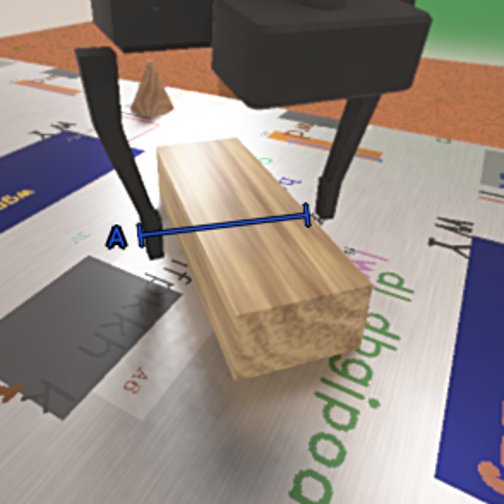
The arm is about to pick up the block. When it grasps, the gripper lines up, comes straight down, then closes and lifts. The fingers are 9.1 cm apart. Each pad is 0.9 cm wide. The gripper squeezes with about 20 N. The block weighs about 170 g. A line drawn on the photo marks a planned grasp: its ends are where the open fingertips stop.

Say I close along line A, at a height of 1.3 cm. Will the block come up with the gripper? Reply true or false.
true
